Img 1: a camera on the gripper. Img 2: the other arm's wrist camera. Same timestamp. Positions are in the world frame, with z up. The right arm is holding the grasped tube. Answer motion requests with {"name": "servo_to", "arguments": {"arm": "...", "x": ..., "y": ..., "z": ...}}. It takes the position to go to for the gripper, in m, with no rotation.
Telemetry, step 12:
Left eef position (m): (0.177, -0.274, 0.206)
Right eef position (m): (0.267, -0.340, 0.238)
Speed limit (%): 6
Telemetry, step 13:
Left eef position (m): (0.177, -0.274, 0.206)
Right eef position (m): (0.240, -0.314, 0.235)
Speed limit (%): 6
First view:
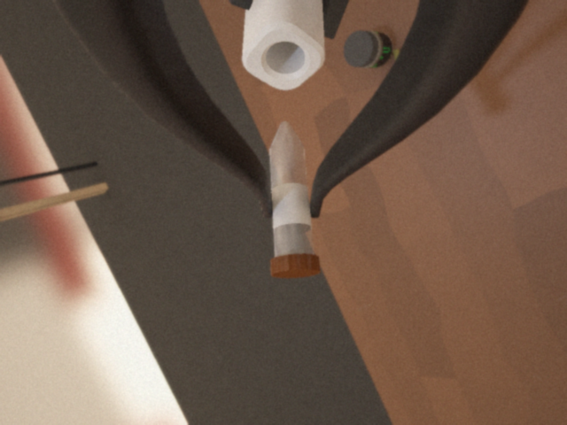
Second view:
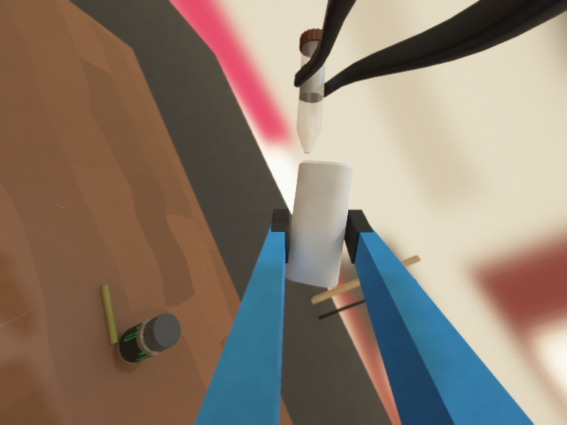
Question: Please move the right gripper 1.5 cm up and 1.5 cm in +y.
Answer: {"name": "servo_to", "arguments": {"arm": "right", "x": 0.240, "y": -0.299, "z": 0.250}}
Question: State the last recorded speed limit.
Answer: 6%
